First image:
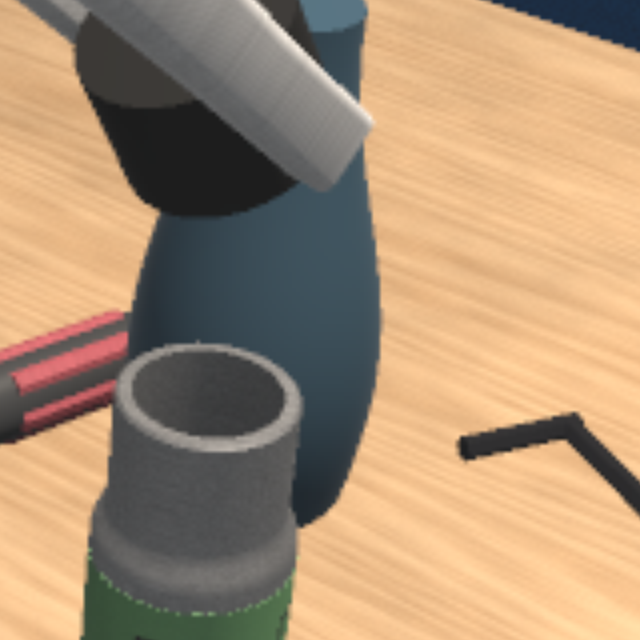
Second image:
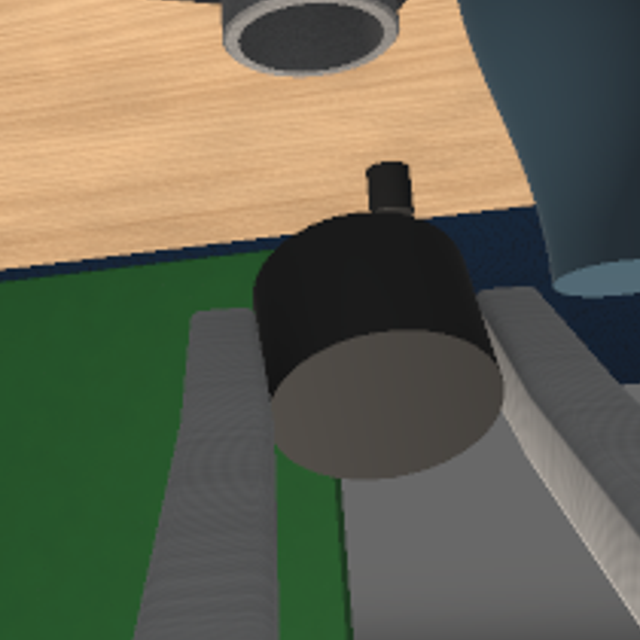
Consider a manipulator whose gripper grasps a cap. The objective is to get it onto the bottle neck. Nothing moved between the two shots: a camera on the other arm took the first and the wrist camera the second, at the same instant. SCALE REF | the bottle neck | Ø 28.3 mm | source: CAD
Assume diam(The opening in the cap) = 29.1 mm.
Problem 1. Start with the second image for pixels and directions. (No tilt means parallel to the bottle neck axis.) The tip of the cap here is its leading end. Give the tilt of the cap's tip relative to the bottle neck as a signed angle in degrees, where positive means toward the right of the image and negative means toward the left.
-5°
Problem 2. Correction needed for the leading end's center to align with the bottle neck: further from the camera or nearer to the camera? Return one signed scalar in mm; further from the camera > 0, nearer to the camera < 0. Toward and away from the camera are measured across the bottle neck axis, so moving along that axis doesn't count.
-4
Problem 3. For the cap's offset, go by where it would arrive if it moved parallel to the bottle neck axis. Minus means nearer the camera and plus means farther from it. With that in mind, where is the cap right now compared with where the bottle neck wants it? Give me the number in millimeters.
+4 mm
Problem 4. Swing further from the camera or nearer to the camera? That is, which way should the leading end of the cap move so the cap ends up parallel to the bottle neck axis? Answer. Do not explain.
Nearer
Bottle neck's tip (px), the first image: (208, 392)
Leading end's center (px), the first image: (230, 137)
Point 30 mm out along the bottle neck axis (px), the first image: (226, 218)
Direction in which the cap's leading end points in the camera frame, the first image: [0.29, 0.67, 0.68]
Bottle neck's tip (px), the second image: (311, 39)
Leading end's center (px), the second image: (359, 288)
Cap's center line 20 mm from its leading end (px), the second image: (383, 398)
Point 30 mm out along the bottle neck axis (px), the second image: (325, 217)
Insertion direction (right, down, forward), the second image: [-0.04, -0.91, 0.41]
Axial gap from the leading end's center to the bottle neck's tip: 40 mm
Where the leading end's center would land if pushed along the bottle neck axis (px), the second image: (337, 48)
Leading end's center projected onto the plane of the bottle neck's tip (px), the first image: (206, 371)
